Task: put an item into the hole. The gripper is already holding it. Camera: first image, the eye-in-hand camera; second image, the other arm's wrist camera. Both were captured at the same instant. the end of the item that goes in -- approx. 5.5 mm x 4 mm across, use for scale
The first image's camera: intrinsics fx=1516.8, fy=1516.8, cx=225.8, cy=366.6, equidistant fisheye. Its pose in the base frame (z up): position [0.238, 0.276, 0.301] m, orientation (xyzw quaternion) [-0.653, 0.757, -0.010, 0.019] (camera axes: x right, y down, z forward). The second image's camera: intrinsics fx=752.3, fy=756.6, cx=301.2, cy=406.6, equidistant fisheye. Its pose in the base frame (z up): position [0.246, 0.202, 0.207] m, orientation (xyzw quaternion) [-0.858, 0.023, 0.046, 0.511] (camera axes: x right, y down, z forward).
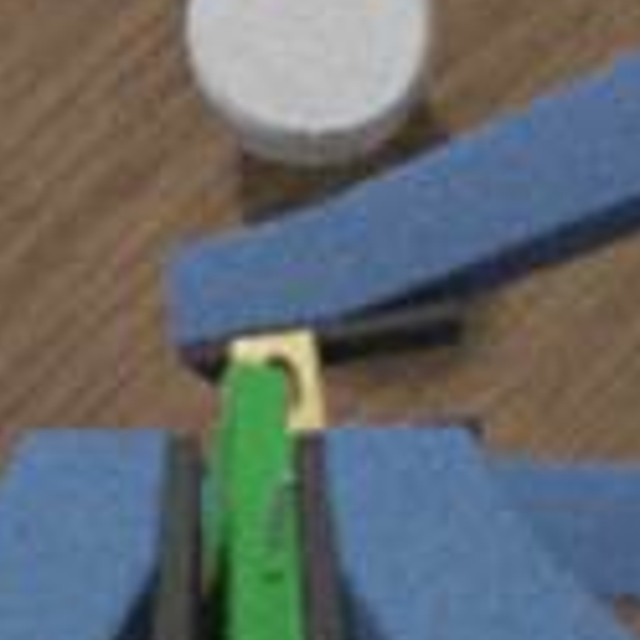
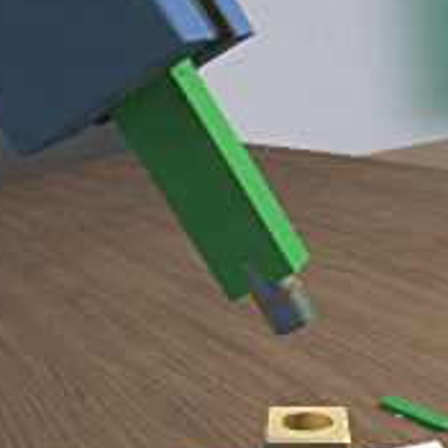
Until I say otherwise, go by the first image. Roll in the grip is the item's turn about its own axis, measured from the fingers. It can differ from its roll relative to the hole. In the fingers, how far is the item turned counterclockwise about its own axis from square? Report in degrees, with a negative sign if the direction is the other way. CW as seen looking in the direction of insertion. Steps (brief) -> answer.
Across its leading end, its midline runs from [222, 382] to [269, 392]
Square in the fingers, that would run from [221, 388] to [270, 387]
So it's rolled about 15° clockwise
Final answer: -15
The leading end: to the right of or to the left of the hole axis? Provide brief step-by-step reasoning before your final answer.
Leading end at [246, 387], hole at [278, 385]
Gap along the axis ≈ 10.2 mm
Pushed straight in, it lands at [249, 402]
Its miss has a component of 28.9 px left
Scale that way ≈ 11.27 px/mm
Offset = 28.9 / 11.27 = 2.6 mm
Final answer: Left
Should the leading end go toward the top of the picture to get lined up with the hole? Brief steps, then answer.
Leading end at [246, 387], hole at [278, 385]
Gap along the axis ≈ 10.2 mm
Pushed straight in, it lands at [249, 402]
Its miss has a component of 16.2 px toward the bottom of the picture
Scale that way ≈ 11.19 px/mm
Offset = 16.2 / 11.19 = 1.4 mm
Final answer: Yes
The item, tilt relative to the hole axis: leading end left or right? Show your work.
Leading end at [246, 387]
30 mm back along its center line: [249, 570]
If it were straight, that would be at [230, 327]
The difference has a component of 16.9 px right
At about 15.82 px/mm, that's 16.9 / 15.82 = 1.1 mm
Its tail end leans asin(1.1 / 30) = 2° that way, so its leading end points left
Final answer: Left
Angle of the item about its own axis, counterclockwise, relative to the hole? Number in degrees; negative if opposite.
-23
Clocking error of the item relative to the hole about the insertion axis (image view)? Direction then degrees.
CW 23 deg
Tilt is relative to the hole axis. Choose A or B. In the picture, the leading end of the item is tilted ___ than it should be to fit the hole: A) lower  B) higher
B
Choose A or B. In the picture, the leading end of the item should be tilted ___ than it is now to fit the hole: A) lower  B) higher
A
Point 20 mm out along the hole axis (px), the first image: [275, 352]
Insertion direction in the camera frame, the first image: [0.05, 0.14, 0.99]
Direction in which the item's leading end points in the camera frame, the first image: [0.00, -0.38, 0.93]
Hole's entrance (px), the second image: [306, 421]
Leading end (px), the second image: [296, 324]
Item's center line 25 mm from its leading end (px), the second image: [169, 119]
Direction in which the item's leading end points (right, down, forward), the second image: [0.50, 0.79, 0.36]
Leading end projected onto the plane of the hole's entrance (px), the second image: [297, 409]
